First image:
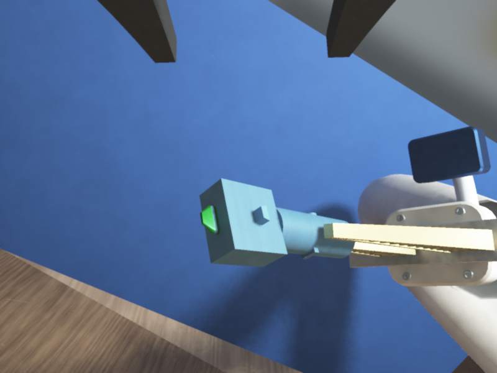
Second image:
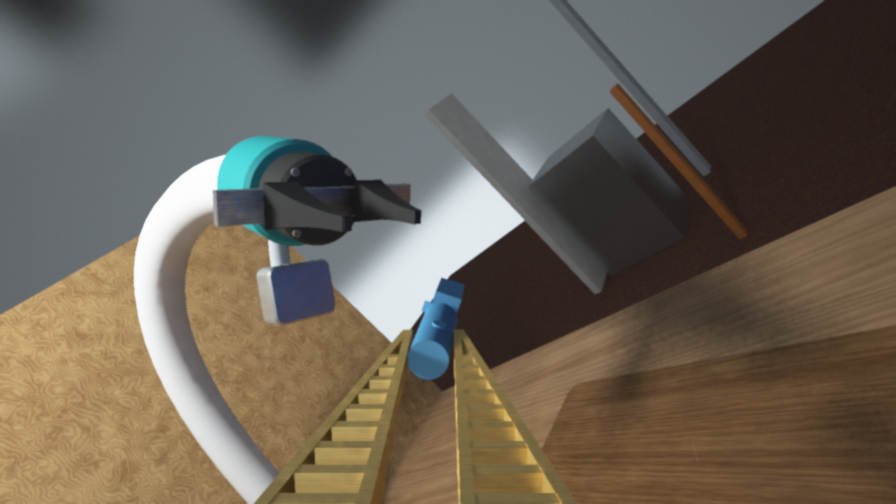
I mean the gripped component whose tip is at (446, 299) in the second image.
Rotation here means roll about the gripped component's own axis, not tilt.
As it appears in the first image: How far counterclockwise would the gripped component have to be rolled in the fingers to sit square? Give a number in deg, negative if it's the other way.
-18

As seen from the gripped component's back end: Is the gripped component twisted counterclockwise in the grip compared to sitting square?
No

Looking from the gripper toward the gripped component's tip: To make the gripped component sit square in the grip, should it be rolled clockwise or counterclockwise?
Counterclockwise

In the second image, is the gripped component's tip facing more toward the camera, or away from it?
Away

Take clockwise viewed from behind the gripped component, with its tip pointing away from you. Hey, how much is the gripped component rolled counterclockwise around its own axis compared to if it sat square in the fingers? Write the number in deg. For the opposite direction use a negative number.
-18
